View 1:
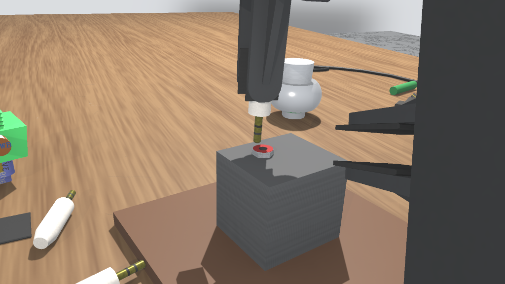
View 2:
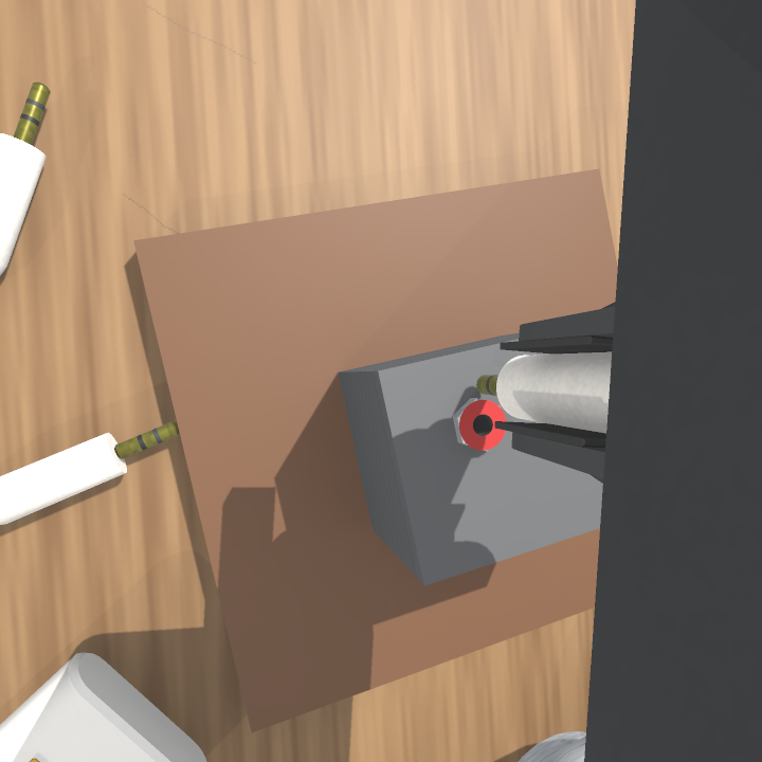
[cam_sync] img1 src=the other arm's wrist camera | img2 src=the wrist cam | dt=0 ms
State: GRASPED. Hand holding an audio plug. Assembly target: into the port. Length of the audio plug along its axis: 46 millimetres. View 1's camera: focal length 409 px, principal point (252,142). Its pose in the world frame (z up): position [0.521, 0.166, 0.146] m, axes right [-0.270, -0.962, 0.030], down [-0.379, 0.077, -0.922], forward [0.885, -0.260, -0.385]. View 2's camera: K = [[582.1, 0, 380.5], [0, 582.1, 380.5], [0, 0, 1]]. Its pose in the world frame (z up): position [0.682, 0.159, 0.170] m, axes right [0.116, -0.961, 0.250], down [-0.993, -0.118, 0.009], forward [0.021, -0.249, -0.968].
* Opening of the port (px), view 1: (263,148)
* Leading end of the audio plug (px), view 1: (257,142)
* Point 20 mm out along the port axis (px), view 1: (265,105)
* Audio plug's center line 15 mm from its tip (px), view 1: (259,110)
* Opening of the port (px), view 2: (482,425)
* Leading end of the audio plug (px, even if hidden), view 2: (484,384)
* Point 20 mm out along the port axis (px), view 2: (541,436)
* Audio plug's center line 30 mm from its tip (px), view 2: (590,391)
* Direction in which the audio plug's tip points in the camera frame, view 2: [-0.28, -0.02, 0.96]
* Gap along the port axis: 0 mm
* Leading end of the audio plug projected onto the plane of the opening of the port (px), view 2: (483,384)
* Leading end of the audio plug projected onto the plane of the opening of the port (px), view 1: (257,142)
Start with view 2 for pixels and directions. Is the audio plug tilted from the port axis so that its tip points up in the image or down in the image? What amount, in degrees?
Up, 1°
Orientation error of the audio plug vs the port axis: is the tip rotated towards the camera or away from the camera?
Towards
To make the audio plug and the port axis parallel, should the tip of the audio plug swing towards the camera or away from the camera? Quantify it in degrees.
Away, 2°
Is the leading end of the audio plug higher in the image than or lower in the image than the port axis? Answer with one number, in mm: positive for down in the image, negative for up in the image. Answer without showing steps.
-7
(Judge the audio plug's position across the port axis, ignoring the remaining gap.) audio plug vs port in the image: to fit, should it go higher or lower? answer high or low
low
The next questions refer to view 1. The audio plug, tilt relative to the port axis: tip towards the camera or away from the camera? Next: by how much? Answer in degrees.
0°
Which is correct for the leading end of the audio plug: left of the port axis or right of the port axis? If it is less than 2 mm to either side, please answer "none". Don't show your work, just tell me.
Left
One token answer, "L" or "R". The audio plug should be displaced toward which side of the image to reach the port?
R
